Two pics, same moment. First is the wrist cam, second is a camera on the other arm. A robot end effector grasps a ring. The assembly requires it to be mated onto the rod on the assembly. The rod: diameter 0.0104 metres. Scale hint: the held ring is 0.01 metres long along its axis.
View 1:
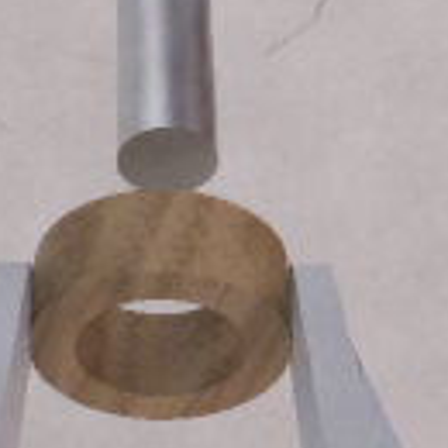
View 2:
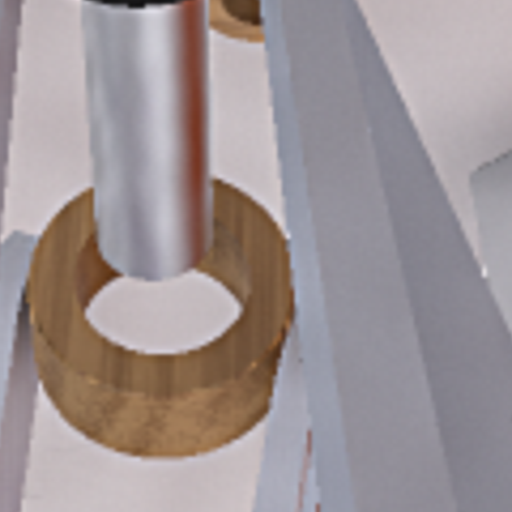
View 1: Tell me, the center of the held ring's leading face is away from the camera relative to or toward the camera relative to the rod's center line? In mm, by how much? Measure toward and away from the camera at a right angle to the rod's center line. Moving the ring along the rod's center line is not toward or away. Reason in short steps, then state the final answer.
View 1: leading end at [161, 266], rod at [167, 161]
View 2: leading end at [162, 276], rod at [154, 232]
Let g be the gap along the axis, d the offset away from view 1's camera, and s the offset to the right in view 1
s ≈ -0.9 mm
In view 1 it looks 10.2 mm out along the axis: 0.75 g + 0.66 d = 10.2
In view 2 it looks 3.9 mm out along the axis: 0.63 g - 0.72 d + 0.3 s = 3.9
Solving: g = 10.6 mm, d = 3.5 mm
=> 3.5 mm away

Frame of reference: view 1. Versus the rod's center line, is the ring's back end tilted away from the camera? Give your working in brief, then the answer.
Leading end at [161, 266]
10 mm back along its center line: [160, 352]
If it were straight, that would be at [162, 350]
The difference has a component of 2.2 px away from the camera
At about 6.24 px/mm, that's 2.2 / 6.24 = 0.4 mm
Its back end leans asin(0.4 / 10) = 2° that way, so its leading end points toward the camera
=> Yes
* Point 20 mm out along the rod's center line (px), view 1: [171, 322]
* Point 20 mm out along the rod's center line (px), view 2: [160, 372]
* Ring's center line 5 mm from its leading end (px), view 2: [163, 308]
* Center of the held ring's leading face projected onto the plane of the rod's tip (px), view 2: [159, 200]
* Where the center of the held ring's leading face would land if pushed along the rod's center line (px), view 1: [159, 184]

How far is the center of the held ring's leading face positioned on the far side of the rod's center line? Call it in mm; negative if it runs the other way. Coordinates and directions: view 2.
+3.5
